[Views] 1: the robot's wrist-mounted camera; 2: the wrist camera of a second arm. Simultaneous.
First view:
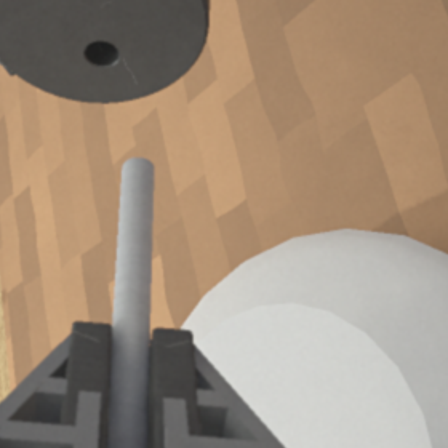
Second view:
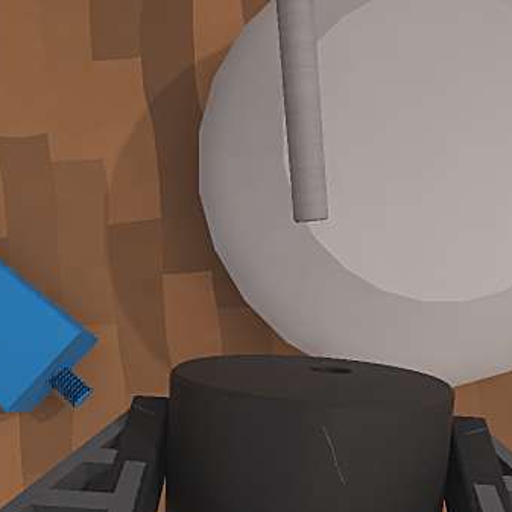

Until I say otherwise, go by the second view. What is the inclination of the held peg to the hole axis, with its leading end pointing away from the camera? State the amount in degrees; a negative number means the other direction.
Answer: +6
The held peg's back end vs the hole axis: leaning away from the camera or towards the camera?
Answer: towards
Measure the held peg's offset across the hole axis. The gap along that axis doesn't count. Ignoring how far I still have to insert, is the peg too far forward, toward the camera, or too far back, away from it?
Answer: It's too far back.
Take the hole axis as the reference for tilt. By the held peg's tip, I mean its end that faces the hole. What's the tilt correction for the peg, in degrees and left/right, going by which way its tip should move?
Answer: 8° left
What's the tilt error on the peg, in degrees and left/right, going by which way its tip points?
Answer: 8° right
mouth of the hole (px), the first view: (101, 54)
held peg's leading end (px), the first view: (138, 167)
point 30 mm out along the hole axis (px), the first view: (81, 212)
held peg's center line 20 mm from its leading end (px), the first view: (133, 272)
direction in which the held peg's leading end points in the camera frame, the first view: [0.08, -0.81, 0.58]
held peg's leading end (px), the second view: (311, 220)
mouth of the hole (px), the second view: (330, 369)
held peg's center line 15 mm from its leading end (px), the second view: (302, 109)
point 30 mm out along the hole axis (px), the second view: (347, 142)
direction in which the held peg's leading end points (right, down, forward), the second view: [0.10, 0.97, 0.24]
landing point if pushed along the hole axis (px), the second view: (301, 360)
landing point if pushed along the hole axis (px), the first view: (147, 66)
